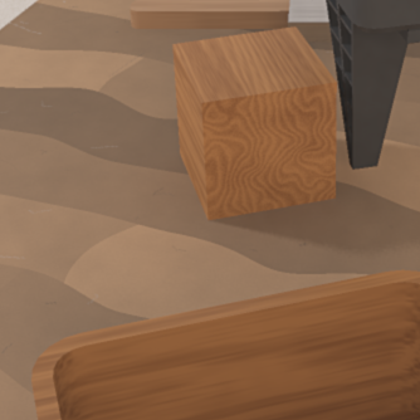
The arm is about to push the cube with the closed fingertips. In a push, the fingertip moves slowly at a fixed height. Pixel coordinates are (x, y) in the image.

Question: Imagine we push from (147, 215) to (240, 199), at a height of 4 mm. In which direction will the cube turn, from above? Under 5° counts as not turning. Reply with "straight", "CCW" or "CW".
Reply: CCW
